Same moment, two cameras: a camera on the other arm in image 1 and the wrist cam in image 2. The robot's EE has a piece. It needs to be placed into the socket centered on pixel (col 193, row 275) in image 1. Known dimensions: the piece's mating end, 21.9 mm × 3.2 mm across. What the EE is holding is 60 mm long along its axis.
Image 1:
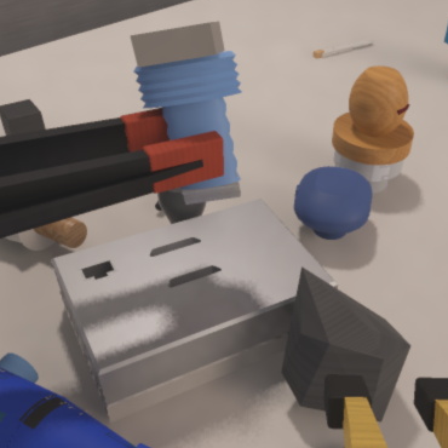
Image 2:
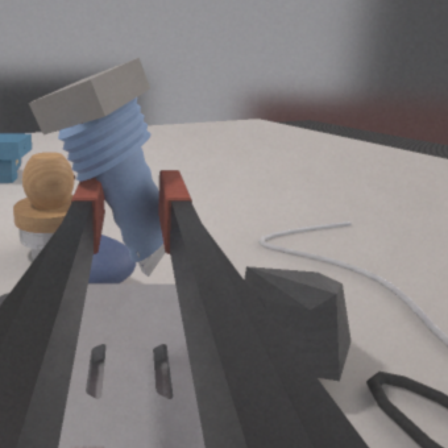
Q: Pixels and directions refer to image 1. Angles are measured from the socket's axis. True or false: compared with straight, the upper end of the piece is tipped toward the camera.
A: False

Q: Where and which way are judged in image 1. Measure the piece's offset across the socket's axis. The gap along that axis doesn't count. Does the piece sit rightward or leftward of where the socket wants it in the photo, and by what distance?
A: Rightward, 9.9 mm

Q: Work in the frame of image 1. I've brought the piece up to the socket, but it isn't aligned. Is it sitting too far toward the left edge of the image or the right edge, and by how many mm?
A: The right edge, 9.9 mm

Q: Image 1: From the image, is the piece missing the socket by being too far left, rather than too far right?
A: No

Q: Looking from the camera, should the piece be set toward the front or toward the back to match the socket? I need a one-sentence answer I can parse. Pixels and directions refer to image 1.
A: It should be set toward the front.

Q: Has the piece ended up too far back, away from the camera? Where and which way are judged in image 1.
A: Yes

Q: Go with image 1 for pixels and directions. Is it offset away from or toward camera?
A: Away

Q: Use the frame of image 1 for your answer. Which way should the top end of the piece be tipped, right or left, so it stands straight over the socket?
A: It should be tipped right.
